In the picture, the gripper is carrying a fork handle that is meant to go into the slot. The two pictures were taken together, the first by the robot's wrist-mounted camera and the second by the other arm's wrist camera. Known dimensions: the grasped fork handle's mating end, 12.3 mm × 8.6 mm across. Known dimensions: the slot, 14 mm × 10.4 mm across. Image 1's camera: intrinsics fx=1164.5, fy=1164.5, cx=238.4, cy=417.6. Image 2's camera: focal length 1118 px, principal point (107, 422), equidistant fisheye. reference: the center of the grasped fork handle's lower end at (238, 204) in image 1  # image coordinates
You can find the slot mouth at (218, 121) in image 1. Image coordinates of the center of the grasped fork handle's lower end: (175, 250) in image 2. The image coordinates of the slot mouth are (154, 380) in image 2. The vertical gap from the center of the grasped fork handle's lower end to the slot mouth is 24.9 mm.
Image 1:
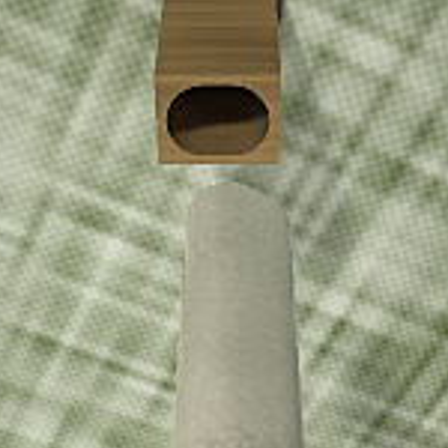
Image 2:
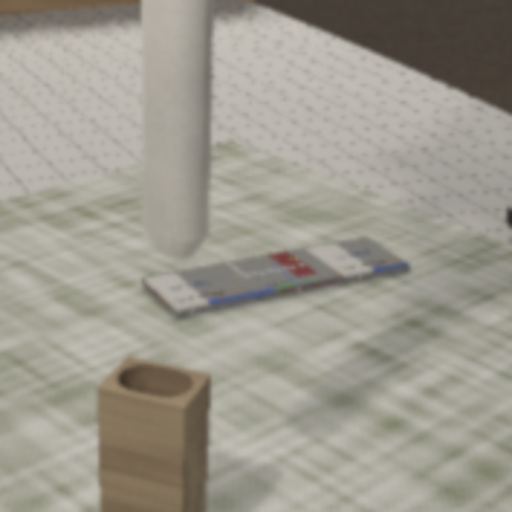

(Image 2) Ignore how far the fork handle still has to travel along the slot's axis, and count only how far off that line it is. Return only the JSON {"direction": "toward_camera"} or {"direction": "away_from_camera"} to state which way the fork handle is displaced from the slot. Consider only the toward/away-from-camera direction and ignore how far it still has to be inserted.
{"direction": "away_from_camera"}
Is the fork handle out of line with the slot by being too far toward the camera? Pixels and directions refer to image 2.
No
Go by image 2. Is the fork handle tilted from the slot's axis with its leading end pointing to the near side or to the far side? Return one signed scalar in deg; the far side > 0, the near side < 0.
0
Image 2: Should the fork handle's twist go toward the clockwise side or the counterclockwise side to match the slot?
counterclockwise
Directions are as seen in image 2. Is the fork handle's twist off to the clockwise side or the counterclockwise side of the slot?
clockwise
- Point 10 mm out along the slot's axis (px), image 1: (216, 157)
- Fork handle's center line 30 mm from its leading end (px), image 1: (238, 362)
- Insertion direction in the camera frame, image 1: [0.00, -0.66, 0.75]
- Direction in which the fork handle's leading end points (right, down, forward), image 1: [0.00, -0.66, 0.75]
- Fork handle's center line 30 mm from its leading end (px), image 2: (177, 78)
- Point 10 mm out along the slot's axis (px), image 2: (155, 330)
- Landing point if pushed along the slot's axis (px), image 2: (173, 378)
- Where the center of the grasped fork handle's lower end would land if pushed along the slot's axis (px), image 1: (238, 108)
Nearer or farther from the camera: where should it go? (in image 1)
farther
